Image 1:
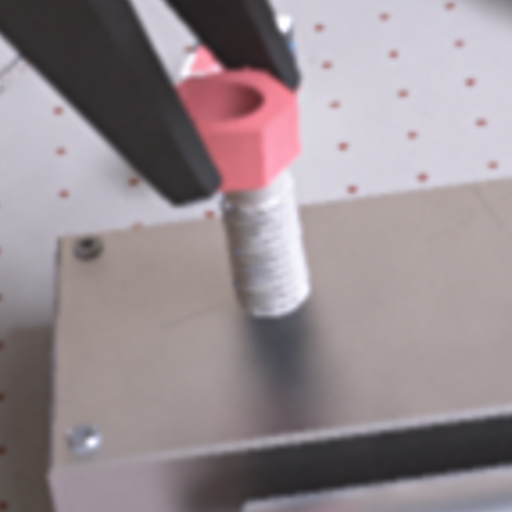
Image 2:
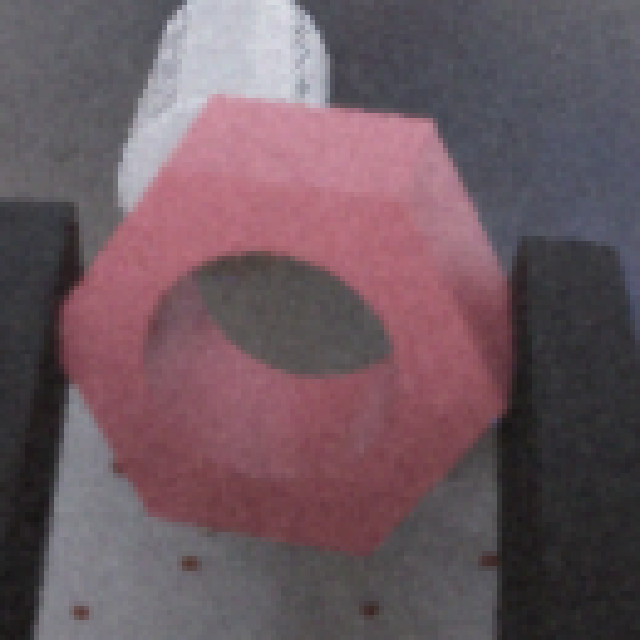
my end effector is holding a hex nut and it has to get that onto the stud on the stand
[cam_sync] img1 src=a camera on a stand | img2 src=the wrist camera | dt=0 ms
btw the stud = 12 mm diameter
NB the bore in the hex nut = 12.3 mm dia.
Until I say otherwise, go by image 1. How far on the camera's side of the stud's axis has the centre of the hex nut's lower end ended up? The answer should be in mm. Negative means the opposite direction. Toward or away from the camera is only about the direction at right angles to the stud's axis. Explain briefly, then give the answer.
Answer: Image 1: leading end at x=228, y=160, stud at x=254, y=184
Image 2: leading end at x=308, y=275, stud at x=219, y=193
Let g be the gap along the axis, d the offset away from image 1's camera, and s the offset to the right in image 1
s ≈ -3.3 mm
In image 1 it looks 4.3 mm out along the axis: 0.79 g + 0.61 d = 4.3
In image 2 it looks 5.4 mm across the axis (right is positive): -0.76 d - 0.65 s = 5.4
Solving: g = 8.8 mm, d = -4.3 mm
=> 4.3
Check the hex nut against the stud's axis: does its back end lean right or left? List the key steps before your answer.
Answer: Leading end at x=228, y=160
10 mm back along its center line: x=224, y=102
If it were straight, that would be at x=219, y=108
The difference has a component of 6.0 px right
At about 6.59 px/mm, that's 6.0 / 6.59 = 0.9 mm
Its back end leans asin(0.9 / 10) = 5° that way, so its leading end points left
=> right
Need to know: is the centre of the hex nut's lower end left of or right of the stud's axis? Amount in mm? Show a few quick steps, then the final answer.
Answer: Leading end at x=228, y=160, stud at x=254, y=184
Gap along the axis ≈ 8.8 mm
Pushed straight on, it lands at x=236, y=204
Its miss has a component of 21.2 px left
Scale that way ≈ 6.43 px/mm
Offset = 21.2 / 6.43 = 3.3 mm
=> left, 3.3 mm
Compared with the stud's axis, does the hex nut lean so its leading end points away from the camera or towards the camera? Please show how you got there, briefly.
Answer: If it were straight, the hex nut would be seen about 53° from end-on
It's seen about 60° from end-on
Its back end leans 60 - 53 = 7° away from the camera, so its leading end points towards the camera
=> towards
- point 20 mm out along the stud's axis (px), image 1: x=237, y=81
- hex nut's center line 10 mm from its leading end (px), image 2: x=269, y=367
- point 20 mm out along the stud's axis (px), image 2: x=187, y=370
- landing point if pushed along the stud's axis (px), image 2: x=312, y=206
